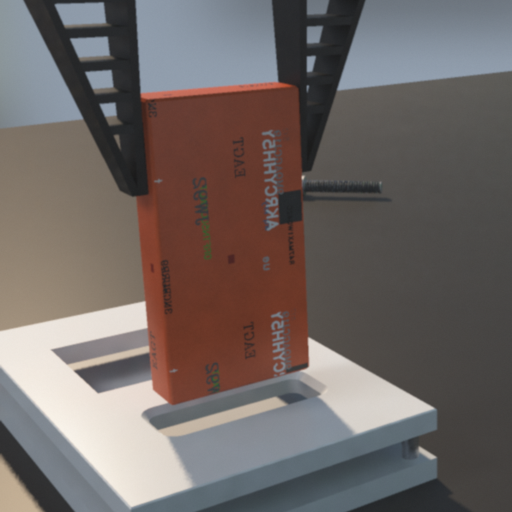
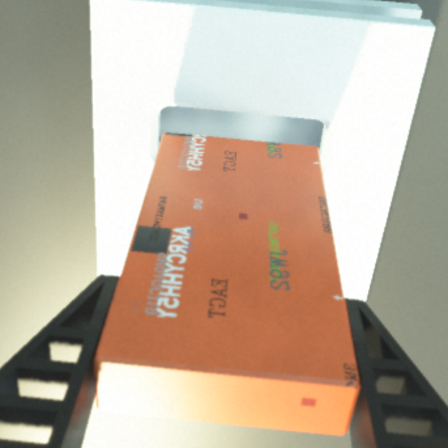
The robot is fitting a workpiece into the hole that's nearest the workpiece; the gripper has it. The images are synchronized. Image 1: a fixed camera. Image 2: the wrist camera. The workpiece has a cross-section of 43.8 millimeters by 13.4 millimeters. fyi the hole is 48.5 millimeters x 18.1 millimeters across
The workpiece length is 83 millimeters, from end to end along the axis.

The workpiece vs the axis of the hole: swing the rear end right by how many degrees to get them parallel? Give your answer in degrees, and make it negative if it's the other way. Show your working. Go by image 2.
Tip at (238,159)
50 mm back along its center line: (231,272)
If it were straight, that would be at (231,272)
The difference has a component of 0.0 px left
At about 4.67 px/mm, that's 0.0 / 4.67 = 0.0 mm
Its rear end leans asin(0.0 / 50) = 0° that way
Answer: 0
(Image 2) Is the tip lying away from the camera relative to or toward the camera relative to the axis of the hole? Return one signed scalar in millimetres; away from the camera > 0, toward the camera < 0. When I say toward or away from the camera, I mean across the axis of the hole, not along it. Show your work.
Image 2: tip at (238,159), hole at (239,143)
Image 1: tip at (233,379), hole at (237,401)
Let g be the gap along the axis, d the offset away from image 2's camera, and s the offset to the right in image 2
s ≈ 0.0 mm
In image 2 it looks 4.3 mm out along the axis: 0.46 g + 0.89 d = 4.3
In image 1 it looks 6.2 mm out along the axis: 0.91 g + 0.36 d - 0.19 s = 6.2
Solving: g = 6.2 mm, d = 1.6 mm
Answer: +1.6
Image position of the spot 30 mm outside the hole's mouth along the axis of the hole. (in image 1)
(231,303)
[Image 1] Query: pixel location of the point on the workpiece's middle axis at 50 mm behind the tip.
(222,211)
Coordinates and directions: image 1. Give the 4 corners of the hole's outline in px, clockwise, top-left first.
(144,412), (295,371), (325,390), (170,435)
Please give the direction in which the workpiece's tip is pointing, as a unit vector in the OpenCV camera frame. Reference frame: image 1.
[0.00, 0.96, 0.29]
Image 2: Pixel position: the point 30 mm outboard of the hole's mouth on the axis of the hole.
(236,199)
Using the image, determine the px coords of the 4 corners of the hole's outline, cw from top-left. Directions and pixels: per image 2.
(157,107), (328,123), (318,178), (156,162)
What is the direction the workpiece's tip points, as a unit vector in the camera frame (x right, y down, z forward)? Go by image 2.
[0.06, -0.50, 0.87]
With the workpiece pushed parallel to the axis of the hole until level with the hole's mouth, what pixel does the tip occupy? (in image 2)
(239,148)
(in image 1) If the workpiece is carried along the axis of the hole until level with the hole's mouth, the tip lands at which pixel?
(234,399)
